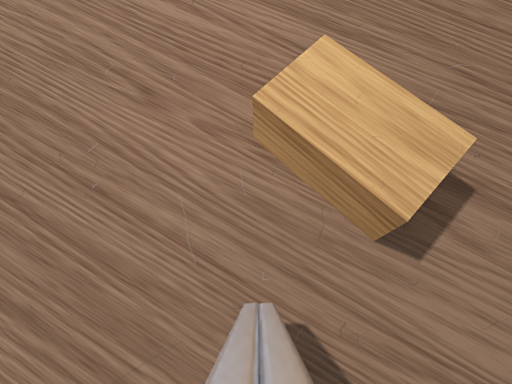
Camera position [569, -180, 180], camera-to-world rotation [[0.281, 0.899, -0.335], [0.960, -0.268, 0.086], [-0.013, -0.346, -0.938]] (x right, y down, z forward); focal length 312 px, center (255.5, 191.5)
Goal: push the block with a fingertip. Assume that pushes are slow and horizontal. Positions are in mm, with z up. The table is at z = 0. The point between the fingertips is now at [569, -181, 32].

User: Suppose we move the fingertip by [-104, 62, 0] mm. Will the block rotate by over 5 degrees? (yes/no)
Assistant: yes

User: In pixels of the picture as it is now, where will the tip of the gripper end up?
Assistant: [311, 89]

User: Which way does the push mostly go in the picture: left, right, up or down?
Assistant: up

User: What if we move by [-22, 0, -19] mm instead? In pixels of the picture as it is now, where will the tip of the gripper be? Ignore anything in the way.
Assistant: [247, 264]

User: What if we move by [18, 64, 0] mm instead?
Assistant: [408, 306]

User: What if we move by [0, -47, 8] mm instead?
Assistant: [149, 342]
